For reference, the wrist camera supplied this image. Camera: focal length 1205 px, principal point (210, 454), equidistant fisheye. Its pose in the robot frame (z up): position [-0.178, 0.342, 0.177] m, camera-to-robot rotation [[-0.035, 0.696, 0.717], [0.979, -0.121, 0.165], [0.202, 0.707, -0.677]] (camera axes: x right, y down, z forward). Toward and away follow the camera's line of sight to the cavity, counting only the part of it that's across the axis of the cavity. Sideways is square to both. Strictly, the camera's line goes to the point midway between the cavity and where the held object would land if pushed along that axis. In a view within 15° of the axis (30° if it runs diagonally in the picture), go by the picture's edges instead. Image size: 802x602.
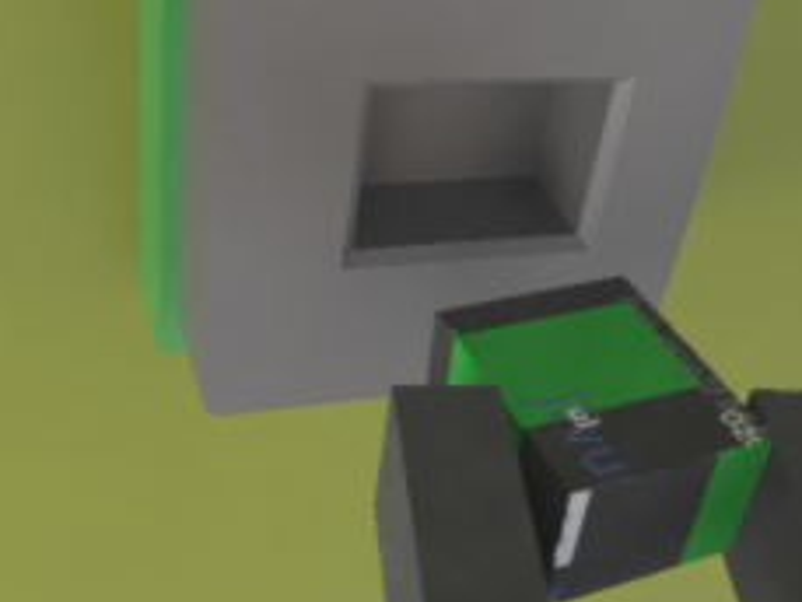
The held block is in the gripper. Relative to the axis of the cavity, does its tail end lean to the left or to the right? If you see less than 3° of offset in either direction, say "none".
right

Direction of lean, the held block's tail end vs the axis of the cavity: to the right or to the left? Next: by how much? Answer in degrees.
7° right

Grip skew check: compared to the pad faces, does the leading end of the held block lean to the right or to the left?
left

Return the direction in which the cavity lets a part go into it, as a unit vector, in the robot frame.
[0.00, 0.00, -1.00]

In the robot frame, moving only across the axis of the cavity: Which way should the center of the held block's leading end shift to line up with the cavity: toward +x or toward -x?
-x

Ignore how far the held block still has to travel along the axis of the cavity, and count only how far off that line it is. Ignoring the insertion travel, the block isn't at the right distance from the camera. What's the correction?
Bring it closer to the camera.

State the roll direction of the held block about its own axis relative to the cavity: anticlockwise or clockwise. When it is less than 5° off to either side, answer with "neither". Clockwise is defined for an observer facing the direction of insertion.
neither

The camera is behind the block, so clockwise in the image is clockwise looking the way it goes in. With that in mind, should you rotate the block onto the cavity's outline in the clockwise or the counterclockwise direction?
Rotate it in the clockwise direction.

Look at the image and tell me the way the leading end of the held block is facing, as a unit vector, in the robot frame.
[0.06, -0.10, -0.99]

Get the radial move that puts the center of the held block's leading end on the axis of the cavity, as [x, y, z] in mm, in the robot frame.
[-18.2, -1.2, 0.0]
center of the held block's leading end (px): (521, 349)
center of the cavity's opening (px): (488, 172)
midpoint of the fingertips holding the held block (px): (609, 446)
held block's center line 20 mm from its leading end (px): (591, 436)
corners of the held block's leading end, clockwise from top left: (434, 310), (621, 274), (596, 383), (419, 424)
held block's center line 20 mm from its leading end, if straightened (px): (576, 446)
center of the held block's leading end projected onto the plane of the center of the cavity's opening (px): (475, 270)
